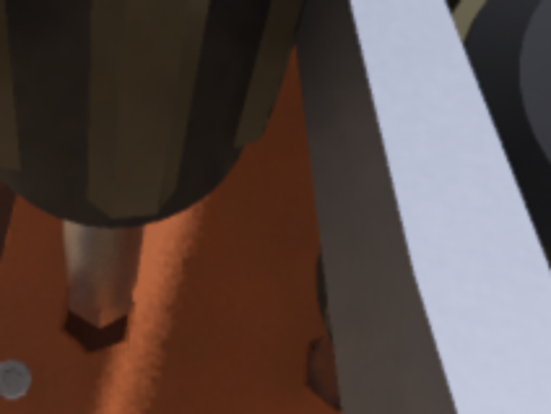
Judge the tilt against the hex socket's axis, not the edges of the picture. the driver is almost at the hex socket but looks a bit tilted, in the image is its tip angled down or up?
its tip is angled down.

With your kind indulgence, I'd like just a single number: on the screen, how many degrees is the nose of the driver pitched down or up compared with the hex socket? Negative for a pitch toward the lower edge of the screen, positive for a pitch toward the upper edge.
-4°

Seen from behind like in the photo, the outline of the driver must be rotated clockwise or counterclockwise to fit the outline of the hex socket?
clockwise

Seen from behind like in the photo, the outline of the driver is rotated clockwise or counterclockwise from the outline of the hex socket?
counterclockwise

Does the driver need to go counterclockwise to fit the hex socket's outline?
No
